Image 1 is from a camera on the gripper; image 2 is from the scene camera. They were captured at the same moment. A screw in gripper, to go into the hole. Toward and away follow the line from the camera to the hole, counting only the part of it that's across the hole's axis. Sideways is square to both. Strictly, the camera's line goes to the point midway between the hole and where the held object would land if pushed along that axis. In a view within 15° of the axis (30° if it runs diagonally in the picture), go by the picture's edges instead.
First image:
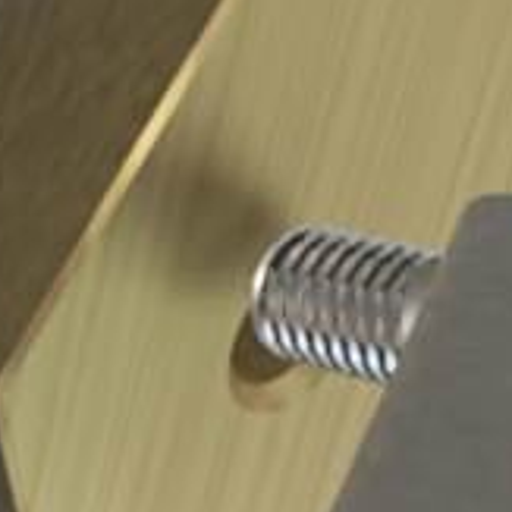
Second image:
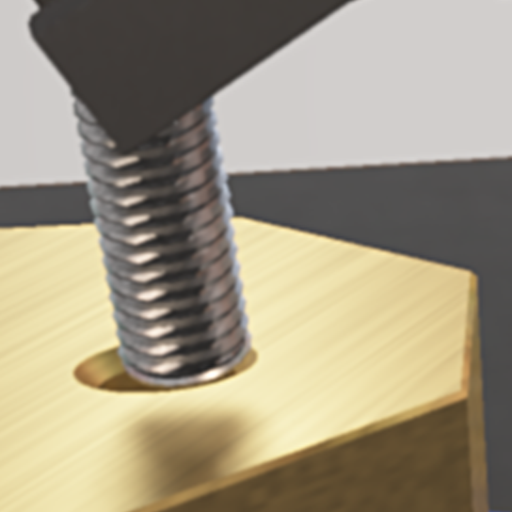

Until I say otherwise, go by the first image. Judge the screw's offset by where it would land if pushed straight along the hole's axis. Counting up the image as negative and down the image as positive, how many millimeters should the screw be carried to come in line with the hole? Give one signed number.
+3.0 mm

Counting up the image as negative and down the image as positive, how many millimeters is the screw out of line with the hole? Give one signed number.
-3.0 mm

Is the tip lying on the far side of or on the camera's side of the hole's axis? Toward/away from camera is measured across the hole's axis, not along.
camera's side

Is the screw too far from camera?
No

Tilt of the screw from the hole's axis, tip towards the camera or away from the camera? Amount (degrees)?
away, 11°

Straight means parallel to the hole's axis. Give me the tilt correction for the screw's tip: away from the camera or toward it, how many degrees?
Toward the camera, 11°

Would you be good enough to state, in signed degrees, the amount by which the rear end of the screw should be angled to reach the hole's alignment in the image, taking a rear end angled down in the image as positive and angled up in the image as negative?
+12°
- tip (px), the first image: (299, 289)
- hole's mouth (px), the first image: (300, 330)
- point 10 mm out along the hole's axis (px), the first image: (381, 379)
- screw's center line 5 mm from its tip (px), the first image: (342, 300)
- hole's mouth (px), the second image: (166, 363)
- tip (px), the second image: (187, 354)
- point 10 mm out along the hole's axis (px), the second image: (158, 262)
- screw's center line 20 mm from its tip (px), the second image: (154, 163)
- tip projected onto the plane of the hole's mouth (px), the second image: (190, 393)
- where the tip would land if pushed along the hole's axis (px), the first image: (267, 270)

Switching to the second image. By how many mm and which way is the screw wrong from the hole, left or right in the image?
2.0 mm right
